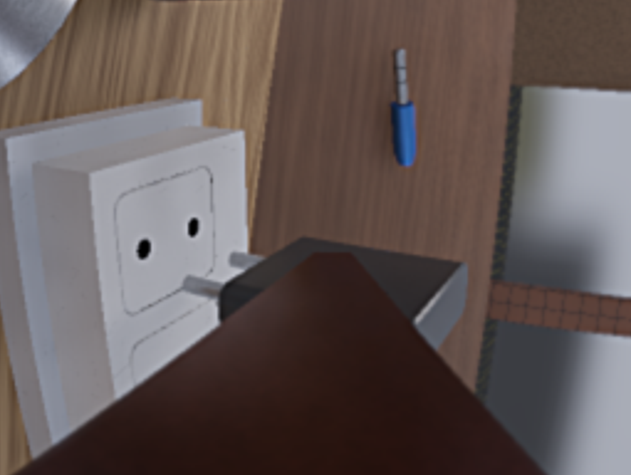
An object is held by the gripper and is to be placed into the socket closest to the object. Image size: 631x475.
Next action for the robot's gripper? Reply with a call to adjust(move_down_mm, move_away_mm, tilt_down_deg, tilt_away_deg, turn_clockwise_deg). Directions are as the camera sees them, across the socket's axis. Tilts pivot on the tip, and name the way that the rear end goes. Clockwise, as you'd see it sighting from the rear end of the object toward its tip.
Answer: adjust(-5.7, -8.8, -1, 0, 0)
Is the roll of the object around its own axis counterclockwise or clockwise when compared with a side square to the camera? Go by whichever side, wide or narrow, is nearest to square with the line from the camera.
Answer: Counterclockwise
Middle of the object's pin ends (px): (210, 270)
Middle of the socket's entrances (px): (169, 237)
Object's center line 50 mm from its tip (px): (403, 311)
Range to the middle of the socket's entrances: 16.6 cm
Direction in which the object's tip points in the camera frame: [-0.91, -0.09, 0.40]
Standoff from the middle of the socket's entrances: 7.4 mm
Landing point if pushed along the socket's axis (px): (186, 265)
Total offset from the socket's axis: 10.5 mm
